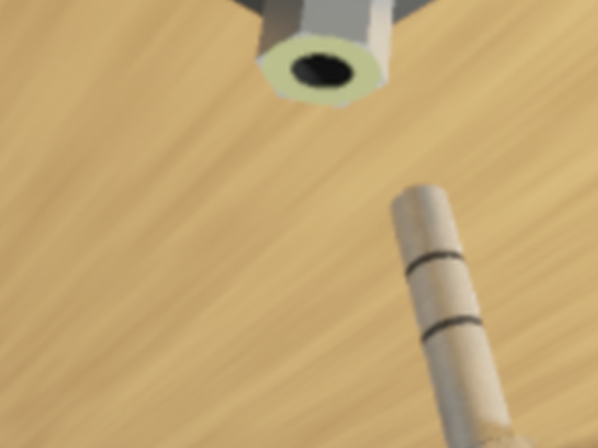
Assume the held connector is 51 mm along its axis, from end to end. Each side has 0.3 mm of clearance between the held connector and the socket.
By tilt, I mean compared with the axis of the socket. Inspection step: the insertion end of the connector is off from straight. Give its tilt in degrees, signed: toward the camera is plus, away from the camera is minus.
-4°

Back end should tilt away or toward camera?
away

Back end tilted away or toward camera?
toward

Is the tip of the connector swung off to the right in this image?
No.

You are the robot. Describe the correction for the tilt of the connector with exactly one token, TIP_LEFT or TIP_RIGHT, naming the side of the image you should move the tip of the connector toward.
TIP_RIGHT

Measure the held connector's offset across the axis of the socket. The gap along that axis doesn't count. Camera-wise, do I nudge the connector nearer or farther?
nearer

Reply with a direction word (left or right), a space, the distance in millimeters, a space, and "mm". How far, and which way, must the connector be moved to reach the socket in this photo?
left 11 mm

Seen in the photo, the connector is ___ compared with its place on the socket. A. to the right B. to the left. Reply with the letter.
A

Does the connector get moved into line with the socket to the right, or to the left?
left
